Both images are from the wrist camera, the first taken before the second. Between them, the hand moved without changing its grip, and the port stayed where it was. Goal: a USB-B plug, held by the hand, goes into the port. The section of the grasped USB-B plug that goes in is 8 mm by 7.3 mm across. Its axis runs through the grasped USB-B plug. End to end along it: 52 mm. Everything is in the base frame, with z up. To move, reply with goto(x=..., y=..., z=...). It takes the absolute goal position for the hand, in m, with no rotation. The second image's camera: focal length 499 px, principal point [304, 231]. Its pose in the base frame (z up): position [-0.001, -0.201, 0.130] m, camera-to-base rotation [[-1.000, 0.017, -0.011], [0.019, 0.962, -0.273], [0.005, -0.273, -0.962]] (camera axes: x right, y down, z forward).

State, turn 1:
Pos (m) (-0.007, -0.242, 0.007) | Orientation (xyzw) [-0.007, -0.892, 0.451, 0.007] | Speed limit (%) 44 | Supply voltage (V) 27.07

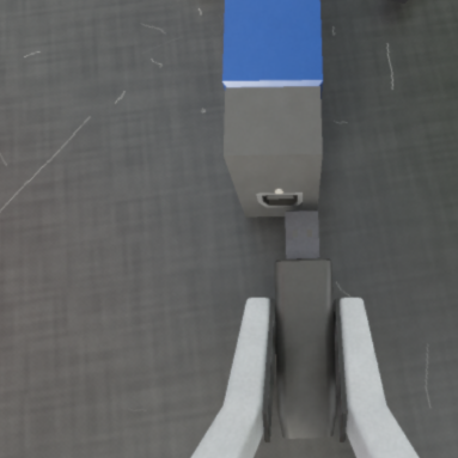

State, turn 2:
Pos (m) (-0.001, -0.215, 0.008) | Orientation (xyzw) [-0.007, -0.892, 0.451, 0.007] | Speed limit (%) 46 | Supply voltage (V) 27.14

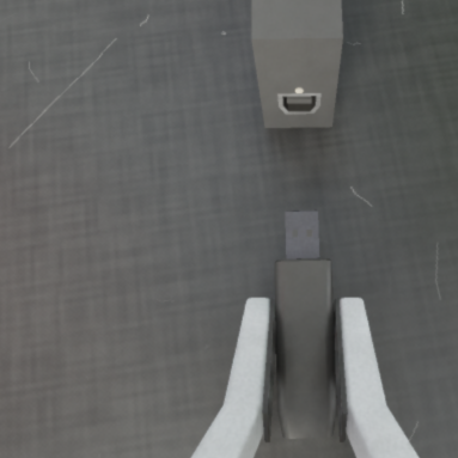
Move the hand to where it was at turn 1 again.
goto(x=-0.007, y=-0.242, z=0.007)

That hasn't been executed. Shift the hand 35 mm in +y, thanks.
goto(x=-0.001, y=-0.180, z=0.008)

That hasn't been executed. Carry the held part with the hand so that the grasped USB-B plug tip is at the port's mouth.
goto(x=-0.001, y=-0.244, z=0.010)
